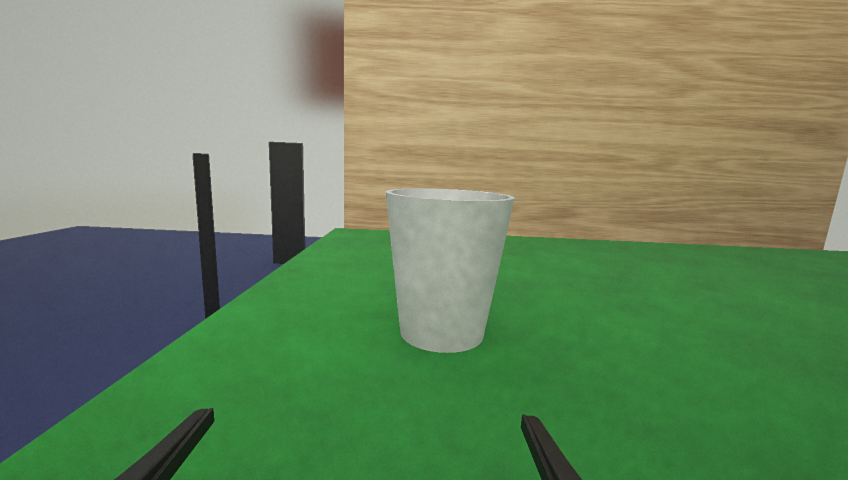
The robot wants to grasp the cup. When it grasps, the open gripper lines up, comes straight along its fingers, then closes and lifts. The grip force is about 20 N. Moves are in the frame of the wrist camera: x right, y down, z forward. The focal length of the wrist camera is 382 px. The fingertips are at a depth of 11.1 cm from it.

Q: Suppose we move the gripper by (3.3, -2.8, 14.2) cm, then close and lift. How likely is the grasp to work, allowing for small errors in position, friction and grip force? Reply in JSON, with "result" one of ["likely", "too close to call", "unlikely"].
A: {"result": "too close to call"}

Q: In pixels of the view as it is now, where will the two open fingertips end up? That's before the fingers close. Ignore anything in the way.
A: (382, 273) and (516, 278)

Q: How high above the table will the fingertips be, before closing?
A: 4.7 cm
